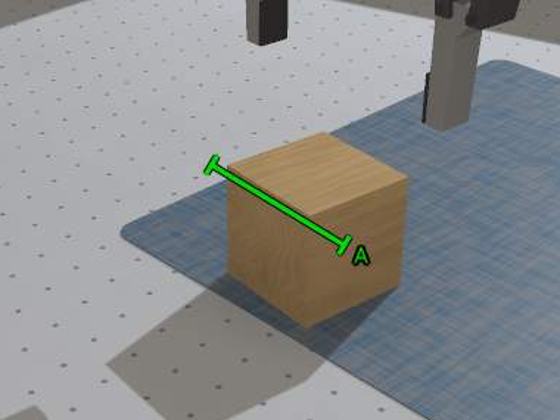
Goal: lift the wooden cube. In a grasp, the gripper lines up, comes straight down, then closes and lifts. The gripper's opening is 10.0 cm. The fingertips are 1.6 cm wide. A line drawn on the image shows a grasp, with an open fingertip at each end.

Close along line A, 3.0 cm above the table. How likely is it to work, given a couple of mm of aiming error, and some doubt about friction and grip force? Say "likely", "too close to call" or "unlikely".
unlikely
